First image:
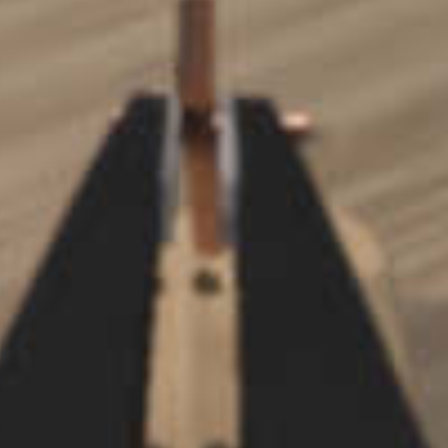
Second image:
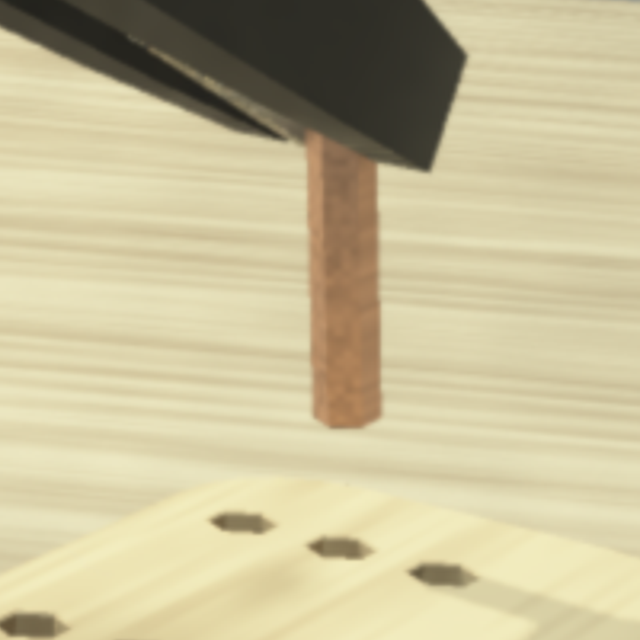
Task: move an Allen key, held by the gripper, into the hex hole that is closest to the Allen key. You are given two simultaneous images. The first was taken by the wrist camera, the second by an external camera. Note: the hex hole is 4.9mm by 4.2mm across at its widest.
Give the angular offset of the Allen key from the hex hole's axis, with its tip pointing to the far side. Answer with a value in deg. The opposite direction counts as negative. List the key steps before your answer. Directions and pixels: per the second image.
If it were straight, the Allen key would be seen about 73° from end-on
It's seen about 73° from end-on
Its back end leans 73 - 73 = 0°
Answer: 0
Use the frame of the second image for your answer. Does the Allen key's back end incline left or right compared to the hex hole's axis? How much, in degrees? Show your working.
Tip at [347, 420]
10 mm back along its center line: [344, 275]
If it were straight, that would be at [358, 275]
The difference has a component of 14.2 px left
At about 15.2 px/mm, that's 14.2 / 15.2 = 0.9 mm
Its back end leans asin(0.9 / 10) = 5° that way, so its tip points right
Answer: 5° left
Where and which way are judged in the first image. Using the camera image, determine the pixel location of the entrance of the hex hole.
[208, 282]
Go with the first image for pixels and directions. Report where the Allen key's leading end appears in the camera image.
[210, 244]
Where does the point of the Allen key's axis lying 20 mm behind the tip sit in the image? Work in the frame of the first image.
[201, 146]
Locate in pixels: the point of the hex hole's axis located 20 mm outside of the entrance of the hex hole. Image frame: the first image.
[212, 185]
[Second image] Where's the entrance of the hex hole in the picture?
[341, 547]
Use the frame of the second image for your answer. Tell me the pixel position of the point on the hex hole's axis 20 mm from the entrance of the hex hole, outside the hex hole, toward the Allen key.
[364, 260]
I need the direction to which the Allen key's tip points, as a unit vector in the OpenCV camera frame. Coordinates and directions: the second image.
[0.02, 0.97, 0.24]
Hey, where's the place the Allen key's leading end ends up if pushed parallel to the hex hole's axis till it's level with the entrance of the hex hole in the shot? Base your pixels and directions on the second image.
[337, 550]
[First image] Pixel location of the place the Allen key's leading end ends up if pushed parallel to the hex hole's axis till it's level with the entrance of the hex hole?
[209, 286]
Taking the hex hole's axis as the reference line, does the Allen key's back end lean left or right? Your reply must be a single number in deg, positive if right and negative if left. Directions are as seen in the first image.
-4
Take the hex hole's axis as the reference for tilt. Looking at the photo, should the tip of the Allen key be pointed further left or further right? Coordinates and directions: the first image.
It should be pointed further left.
